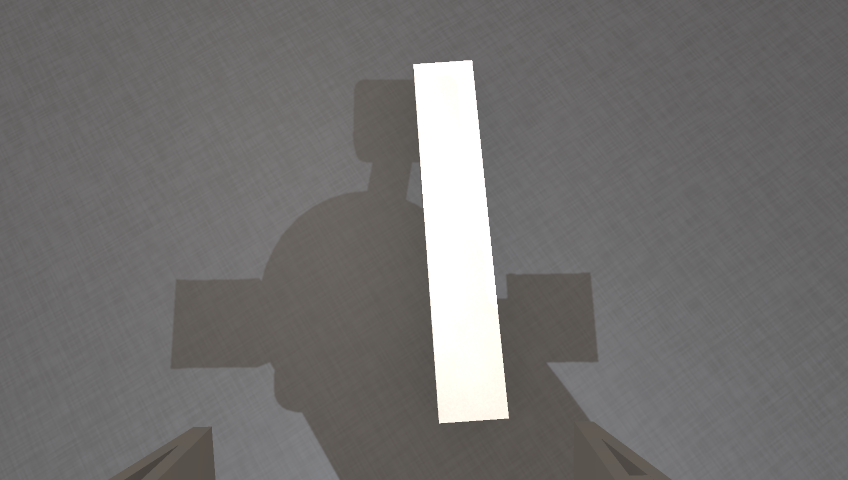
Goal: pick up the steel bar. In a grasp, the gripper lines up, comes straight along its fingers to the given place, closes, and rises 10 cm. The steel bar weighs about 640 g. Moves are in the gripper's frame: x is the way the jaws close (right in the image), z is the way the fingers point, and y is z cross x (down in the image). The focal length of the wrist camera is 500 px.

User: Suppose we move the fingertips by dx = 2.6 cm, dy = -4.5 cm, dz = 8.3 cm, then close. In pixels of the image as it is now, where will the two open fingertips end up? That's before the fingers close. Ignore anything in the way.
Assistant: (357, 237) and (580, 233)

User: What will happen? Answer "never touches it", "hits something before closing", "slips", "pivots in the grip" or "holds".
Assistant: holds

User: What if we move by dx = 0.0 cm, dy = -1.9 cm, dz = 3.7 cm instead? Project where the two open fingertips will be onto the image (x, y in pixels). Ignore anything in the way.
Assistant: (259, 337) and (540, 332)
